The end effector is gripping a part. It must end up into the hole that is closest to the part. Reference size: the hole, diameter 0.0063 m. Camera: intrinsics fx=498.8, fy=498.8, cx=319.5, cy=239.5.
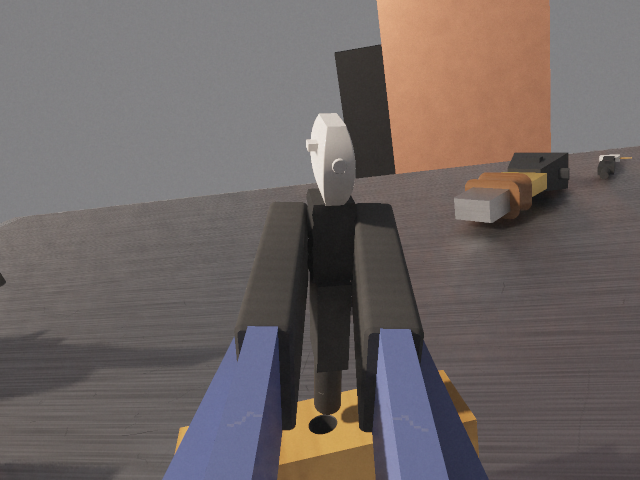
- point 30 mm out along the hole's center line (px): (300, 306)

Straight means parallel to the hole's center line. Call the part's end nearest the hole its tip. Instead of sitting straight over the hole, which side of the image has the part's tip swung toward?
Left

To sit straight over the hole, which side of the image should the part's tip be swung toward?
Right
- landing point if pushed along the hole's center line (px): (330, 419)
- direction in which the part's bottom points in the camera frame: [0.00, 0.89, 0.46]
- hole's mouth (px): (322, 424)
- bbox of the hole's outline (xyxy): [309, 414, 336, 433]
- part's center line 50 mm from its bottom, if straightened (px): (288, 193)

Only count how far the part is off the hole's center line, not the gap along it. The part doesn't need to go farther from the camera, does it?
No, it doesn't.
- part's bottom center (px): (327, 405)

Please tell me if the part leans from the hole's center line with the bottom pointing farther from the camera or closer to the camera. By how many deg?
farther, 10°

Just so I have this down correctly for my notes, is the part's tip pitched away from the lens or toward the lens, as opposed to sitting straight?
Away
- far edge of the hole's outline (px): (321, 415)
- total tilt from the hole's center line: 13°
